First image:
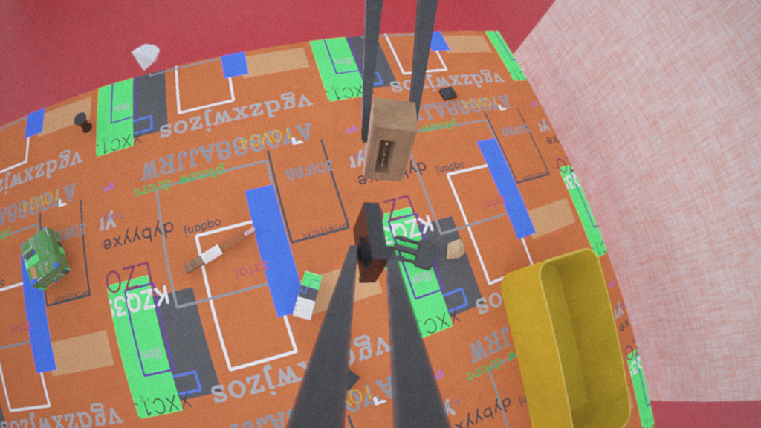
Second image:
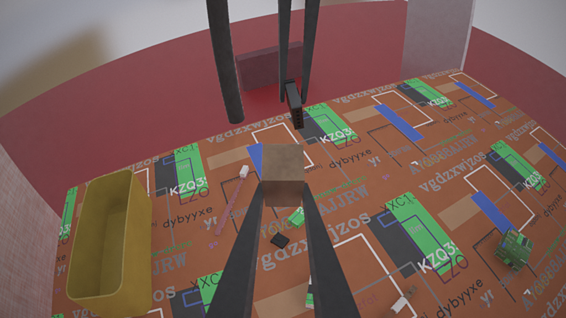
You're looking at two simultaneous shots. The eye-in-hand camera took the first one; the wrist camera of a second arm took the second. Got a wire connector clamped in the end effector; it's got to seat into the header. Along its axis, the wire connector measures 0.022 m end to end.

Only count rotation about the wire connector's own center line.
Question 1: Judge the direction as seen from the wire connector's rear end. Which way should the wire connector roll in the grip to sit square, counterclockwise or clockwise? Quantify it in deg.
14 degrees counterclockwise
